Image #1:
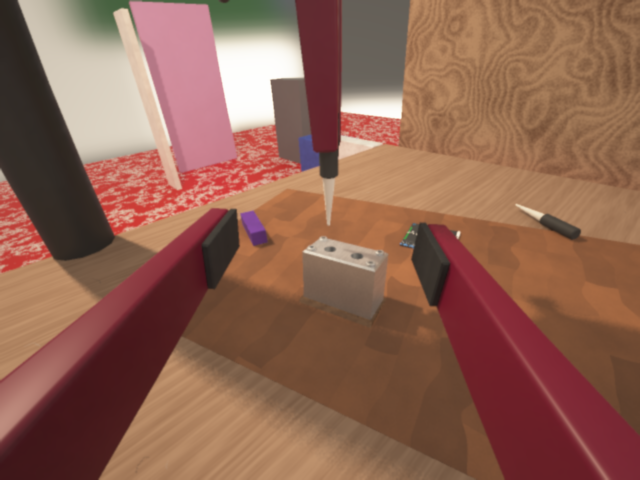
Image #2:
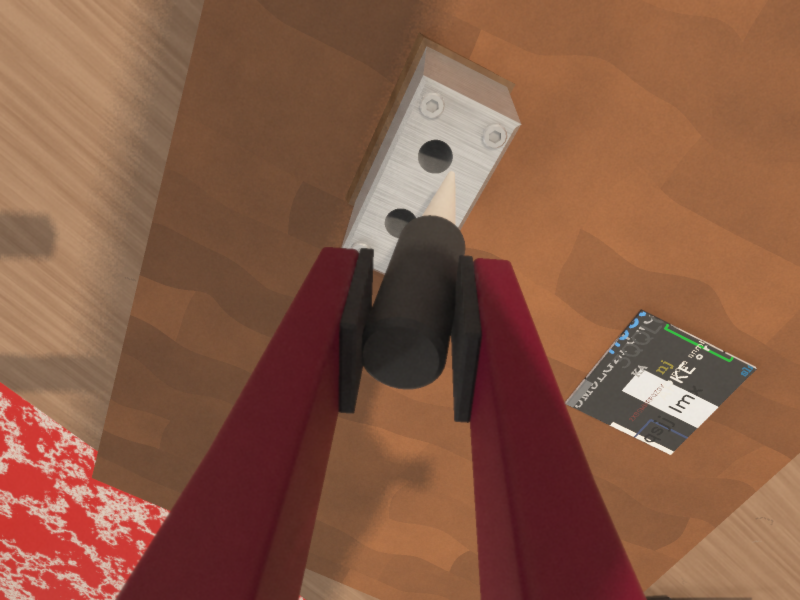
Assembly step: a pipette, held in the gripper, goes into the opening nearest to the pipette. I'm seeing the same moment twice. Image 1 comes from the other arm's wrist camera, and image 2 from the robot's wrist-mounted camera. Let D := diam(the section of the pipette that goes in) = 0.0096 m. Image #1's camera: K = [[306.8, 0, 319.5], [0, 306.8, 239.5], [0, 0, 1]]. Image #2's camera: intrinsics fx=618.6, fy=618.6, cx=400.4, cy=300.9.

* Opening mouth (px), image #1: [330, 249]
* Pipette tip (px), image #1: [328, 224]
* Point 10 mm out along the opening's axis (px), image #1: [330, 237]
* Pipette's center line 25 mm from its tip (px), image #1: [328, 195]
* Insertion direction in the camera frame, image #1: [0.00, 0.90, 0.44]
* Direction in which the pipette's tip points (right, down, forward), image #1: [0.01, 0.85, 0.53]
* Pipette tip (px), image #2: [451, 174]
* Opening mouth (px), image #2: [435, 156]
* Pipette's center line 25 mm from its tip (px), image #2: [440, 213]
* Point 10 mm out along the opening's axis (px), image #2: [434, 169]
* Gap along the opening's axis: 19 mm
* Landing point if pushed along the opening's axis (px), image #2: [450, 150]
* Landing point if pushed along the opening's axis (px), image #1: [328, 246]
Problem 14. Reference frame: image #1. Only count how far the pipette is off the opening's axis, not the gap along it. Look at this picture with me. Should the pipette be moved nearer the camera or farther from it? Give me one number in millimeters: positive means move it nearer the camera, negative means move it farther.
+4 mm
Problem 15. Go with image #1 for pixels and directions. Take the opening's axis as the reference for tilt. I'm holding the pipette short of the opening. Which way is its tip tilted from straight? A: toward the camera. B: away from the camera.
B
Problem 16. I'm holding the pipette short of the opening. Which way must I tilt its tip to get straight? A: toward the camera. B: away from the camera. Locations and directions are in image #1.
A
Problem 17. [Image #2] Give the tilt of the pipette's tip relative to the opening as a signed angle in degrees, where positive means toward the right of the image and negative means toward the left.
+6.3°
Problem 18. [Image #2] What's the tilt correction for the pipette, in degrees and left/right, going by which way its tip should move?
6.3° left
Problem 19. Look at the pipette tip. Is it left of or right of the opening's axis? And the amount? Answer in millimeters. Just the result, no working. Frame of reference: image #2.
4 mm right
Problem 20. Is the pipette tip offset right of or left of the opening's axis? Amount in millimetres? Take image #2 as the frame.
4 mm right
